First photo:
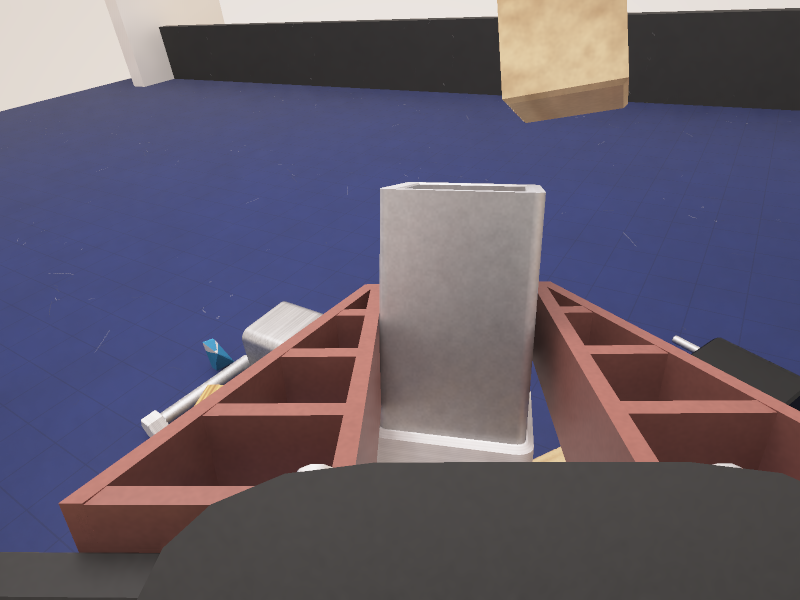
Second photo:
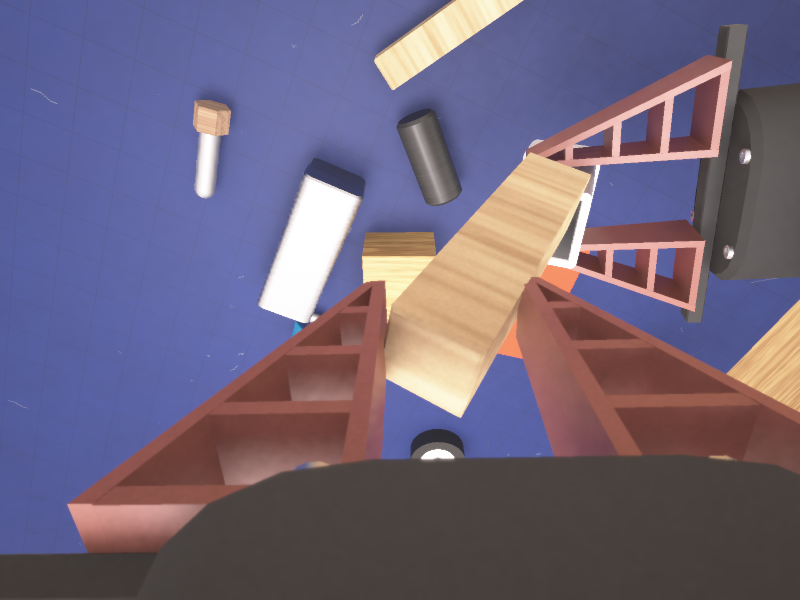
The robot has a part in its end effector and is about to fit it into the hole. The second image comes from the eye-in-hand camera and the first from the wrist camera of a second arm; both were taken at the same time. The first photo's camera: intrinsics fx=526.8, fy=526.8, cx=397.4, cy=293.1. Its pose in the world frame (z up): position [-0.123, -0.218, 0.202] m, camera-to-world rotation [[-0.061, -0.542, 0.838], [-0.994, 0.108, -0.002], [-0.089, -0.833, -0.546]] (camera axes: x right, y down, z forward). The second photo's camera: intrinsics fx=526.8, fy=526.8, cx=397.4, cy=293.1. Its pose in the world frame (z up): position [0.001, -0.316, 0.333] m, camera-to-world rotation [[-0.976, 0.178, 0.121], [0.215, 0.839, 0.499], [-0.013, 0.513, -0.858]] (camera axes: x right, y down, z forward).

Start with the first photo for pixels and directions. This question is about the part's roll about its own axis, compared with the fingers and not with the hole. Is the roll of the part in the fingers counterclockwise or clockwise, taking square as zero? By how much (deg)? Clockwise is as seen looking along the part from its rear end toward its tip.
clockwise, 13 degrees

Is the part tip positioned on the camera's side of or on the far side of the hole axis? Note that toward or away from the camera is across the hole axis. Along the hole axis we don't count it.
camera's side

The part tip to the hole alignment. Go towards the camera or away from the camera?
away

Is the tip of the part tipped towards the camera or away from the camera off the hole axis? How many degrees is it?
towards, 8 degrees

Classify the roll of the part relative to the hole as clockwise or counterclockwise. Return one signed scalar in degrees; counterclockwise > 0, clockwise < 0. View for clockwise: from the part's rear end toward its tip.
-10

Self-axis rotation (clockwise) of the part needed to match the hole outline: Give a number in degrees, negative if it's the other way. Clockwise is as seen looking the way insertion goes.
-10

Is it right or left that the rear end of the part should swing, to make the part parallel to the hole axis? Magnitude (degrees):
right, 7 degrees

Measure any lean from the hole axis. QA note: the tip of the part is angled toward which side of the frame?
Right

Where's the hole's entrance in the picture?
(466, 186)

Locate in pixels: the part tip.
(568, 106)

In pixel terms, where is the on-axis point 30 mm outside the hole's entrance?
(474, 10)

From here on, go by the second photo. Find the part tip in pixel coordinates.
(549, 190)

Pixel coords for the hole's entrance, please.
(542, 226)

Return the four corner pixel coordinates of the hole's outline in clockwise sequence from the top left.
(516, 191), (581, 201), (568, 260), (506, 248)

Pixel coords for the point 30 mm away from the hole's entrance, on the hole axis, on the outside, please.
(530, 259)

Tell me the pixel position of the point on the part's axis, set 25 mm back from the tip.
(526, 224)

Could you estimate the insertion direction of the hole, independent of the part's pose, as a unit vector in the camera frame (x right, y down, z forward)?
[0.34, -0.44, 0.83]

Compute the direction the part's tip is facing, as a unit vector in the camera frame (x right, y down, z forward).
[0.47, -0.51, 0.72]

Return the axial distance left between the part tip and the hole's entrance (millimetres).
14.1 mm

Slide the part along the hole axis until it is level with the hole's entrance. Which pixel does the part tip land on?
(554, 178)

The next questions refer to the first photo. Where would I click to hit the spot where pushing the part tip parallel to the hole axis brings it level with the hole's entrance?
(561, 188)

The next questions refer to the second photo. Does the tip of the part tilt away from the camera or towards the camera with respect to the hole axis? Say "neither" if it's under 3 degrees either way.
towards

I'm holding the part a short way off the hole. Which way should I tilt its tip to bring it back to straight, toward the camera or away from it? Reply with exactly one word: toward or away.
away

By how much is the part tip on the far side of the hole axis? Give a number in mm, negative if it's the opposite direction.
-16.9
